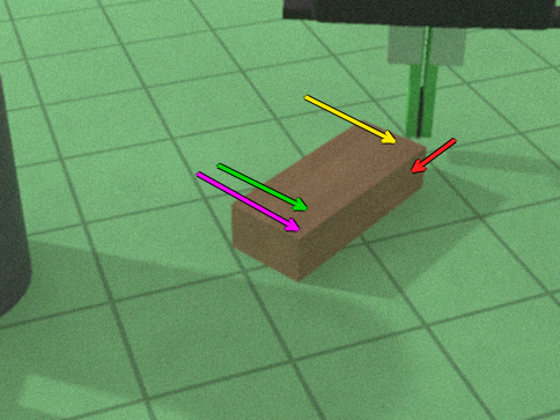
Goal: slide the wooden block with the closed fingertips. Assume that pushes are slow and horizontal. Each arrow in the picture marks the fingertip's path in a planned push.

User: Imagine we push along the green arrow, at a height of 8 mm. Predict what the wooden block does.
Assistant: It slides, and turns counterclockwise by about 20° (seen from above).
